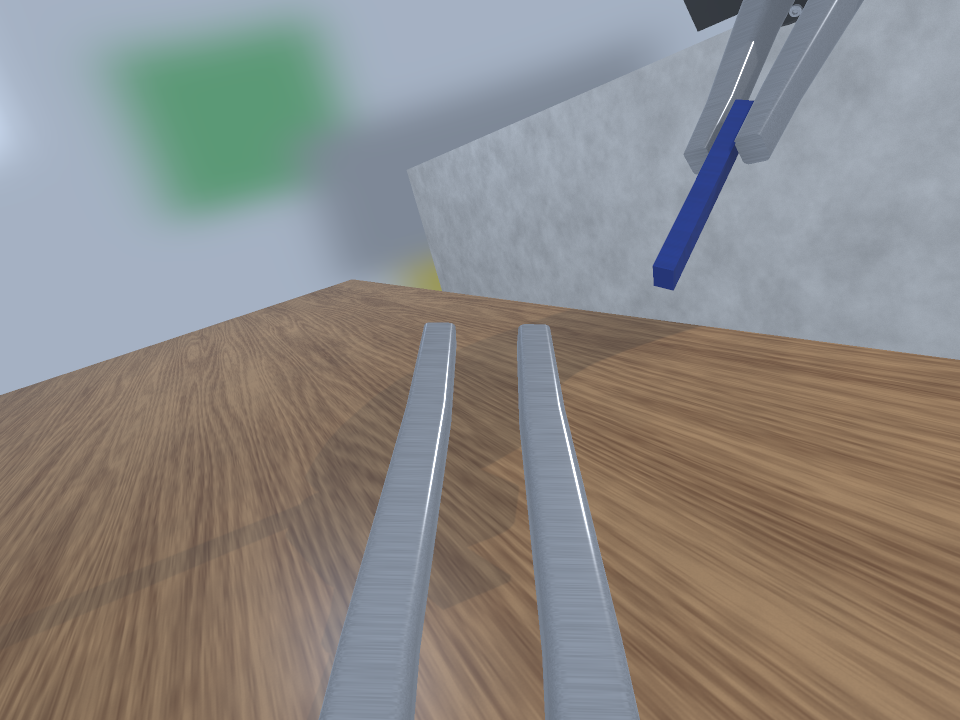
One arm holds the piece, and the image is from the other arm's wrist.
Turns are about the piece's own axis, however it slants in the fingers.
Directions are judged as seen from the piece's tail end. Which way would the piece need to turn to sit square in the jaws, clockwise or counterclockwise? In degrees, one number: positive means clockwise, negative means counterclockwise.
26
